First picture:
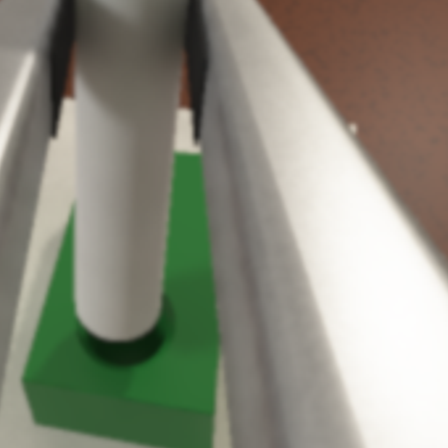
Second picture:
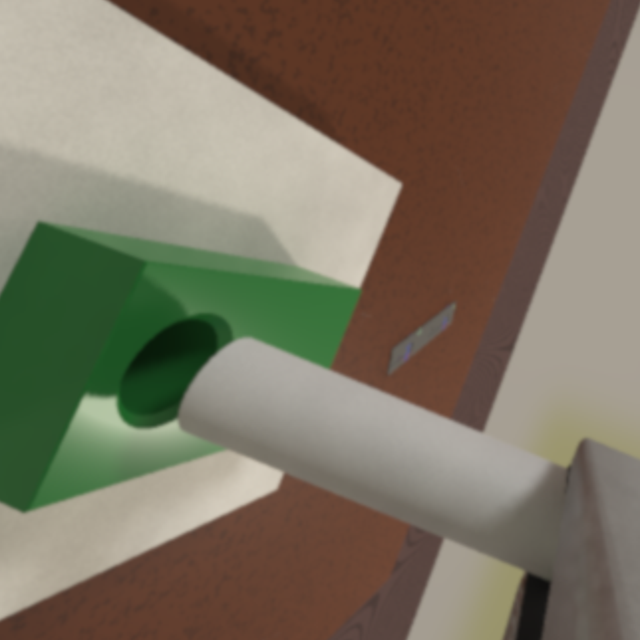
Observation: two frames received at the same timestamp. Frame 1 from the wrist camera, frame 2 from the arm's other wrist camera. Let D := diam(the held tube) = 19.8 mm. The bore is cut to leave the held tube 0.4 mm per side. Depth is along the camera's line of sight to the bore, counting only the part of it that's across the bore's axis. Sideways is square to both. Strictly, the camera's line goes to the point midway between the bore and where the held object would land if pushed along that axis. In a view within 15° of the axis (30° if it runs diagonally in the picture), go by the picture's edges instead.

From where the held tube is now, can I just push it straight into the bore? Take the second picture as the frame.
Not yet. Swing the held tube's rear end 9.3° toward the camera, pivoting on its tip. Move the held tube 1.8 mm away from the camera. Then guide it straight in.
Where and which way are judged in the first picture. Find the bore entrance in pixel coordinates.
x=125, y=320
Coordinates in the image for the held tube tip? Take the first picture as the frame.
x=117, y=302
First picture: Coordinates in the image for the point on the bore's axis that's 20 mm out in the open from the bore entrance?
x=120, y=274
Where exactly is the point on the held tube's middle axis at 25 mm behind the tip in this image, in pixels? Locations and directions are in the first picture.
x=121, y=225
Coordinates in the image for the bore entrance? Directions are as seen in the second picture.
x=181, y=369
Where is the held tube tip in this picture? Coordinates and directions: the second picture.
x=221, y=383
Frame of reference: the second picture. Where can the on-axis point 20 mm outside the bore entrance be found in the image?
x=264, y=402
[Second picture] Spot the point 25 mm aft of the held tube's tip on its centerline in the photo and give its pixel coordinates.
x=337, y=430
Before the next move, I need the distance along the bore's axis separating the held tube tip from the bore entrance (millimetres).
10.7 mm
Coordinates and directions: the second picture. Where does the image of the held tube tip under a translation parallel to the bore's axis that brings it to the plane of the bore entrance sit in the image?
x=176, y=365
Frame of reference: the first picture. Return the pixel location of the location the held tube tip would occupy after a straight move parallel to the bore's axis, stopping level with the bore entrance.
x=120, y=326
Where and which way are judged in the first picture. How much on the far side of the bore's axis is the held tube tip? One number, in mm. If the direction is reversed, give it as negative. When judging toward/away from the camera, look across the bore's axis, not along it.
-1.2
